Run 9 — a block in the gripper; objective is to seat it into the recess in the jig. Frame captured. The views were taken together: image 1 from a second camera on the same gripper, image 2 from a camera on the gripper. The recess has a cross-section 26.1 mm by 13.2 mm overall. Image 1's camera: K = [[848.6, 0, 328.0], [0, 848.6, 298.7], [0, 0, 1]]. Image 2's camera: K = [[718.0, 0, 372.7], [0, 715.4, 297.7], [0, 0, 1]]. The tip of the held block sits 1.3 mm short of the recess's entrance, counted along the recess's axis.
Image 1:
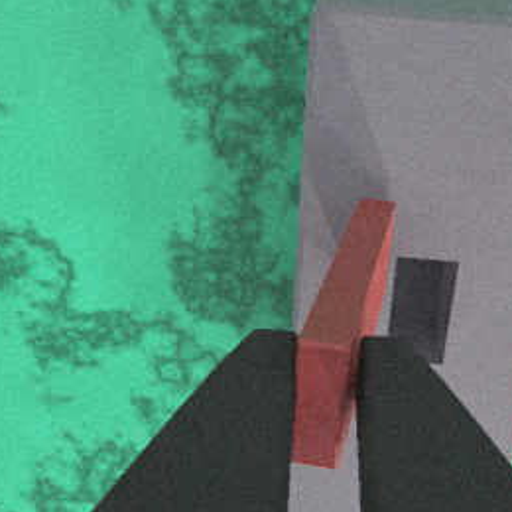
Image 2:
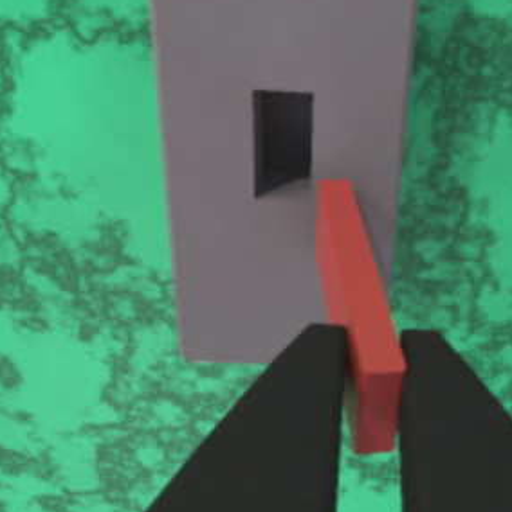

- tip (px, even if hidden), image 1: [373, 245]
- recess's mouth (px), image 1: [420, 312]
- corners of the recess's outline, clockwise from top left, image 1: [396, 256], [459, 261], [442, 365], [384, 360]
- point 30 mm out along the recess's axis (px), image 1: [429, 392]
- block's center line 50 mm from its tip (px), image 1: [336, 355]
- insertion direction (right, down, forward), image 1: [0.04, -0.48, 0.88]
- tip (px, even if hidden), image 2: [331, 216]
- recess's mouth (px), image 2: [282, 148]
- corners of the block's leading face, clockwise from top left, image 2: [320, 181], [346, 180], [342, 249], [317, 250]
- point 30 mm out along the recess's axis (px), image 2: [271, 202]
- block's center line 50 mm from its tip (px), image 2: [364, 351]
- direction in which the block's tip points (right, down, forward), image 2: [-0.16, -0.59, 0.79]
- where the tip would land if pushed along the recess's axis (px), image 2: [332, 214]
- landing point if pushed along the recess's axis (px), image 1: [373, 242]
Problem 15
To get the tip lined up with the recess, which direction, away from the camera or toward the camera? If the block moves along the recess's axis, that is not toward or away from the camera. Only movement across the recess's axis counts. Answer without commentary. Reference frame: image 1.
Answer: away
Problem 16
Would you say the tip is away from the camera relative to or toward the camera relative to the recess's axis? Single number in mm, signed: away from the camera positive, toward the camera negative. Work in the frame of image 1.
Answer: -17.8
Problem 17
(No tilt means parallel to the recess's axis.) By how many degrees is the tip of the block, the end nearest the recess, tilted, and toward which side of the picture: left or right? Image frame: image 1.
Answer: 7° to the right
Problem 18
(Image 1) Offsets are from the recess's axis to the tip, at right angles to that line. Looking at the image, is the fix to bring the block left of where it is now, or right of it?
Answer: The fix is to bring it right.
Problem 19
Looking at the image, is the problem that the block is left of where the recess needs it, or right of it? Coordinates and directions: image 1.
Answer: It's left of it.
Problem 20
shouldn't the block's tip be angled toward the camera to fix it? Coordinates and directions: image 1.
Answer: yes
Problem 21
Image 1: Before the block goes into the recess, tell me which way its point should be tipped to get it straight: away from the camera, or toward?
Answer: Toward
